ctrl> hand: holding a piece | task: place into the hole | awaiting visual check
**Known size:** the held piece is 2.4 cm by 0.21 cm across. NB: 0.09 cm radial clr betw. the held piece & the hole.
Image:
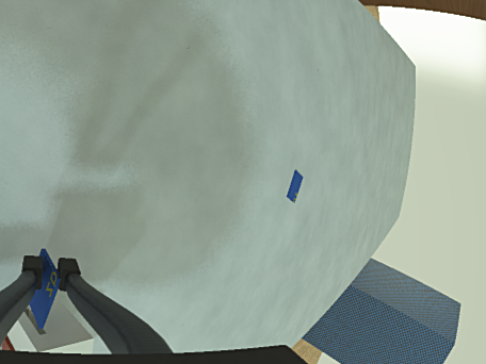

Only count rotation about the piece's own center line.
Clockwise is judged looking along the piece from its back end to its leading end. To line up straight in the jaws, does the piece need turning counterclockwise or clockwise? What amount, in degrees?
Clockwise, 18°
